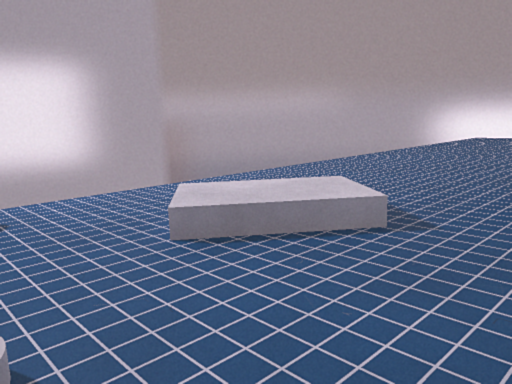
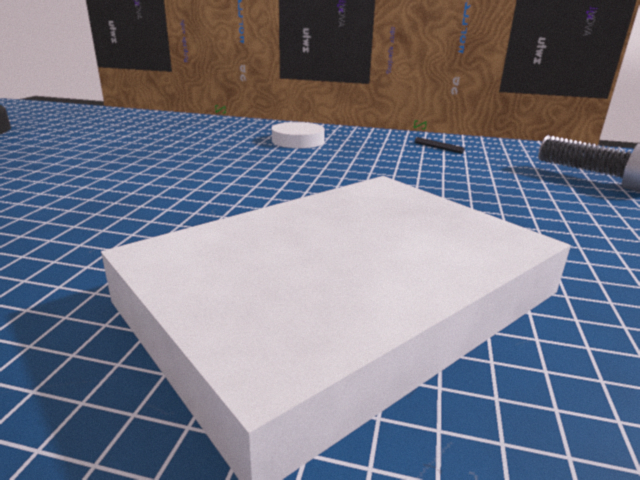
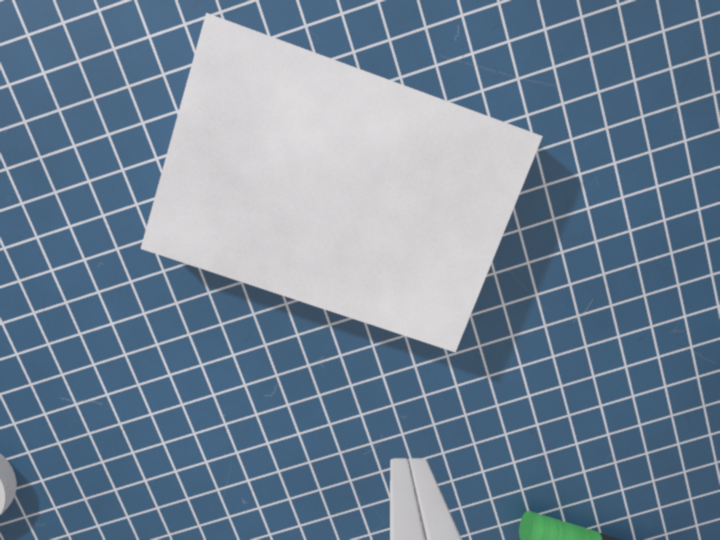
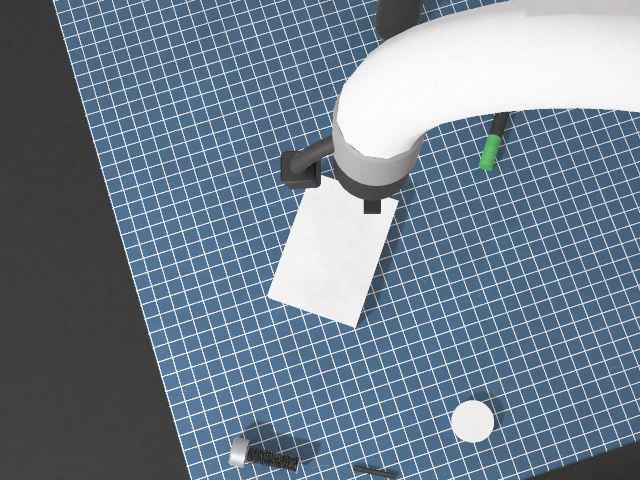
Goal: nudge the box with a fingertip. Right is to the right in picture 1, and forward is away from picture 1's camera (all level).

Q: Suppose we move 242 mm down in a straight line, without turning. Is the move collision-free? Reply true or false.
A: false
